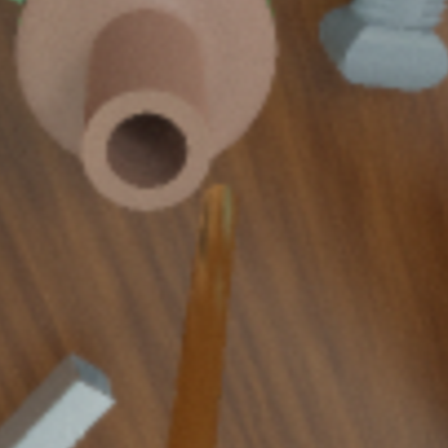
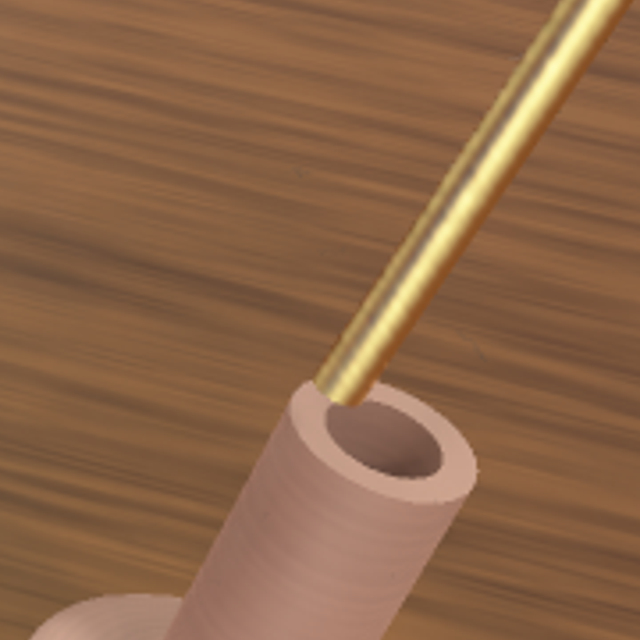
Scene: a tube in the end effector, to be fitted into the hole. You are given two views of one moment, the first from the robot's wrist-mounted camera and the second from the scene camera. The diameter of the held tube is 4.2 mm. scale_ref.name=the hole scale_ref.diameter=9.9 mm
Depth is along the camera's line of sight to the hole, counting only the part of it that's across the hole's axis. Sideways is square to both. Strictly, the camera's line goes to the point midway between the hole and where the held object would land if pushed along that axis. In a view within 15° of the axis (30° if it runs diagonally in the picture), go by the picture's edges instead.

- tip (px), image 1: x=220, y=201
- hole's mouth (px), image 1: x=146, y=151
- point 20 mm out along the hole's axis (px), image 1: x=147, y=221
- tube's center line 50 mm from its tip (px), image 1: x=197, y=394
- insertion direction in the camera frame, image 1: [0.01, -0.51, 0.86]
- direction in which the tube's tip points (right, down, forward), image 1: [0.10, -0.45, 0.89]
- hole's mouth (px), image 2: x=383, y=438
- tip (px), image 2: x=337, y=389
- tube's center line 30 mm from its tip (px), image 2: x=554, y=63
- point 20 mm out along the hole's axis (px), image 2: x=497, y=237
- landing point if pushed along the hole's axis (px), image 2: x=300, y=456
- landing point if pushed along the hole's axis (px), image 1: x=218, y=177
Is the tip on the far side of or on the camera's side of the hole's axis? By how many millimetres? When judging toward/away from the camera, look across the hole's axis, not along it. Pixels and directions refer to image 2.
camera's side, 8 mm
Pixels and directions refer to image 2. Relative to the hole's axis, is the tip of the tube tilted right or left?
left
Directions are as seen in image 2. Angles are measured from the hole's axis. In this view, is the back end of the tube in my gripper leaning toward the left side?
No
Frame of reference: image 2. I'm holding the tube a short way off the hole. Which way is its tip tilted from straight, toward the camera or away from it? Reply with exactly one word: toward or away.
toward
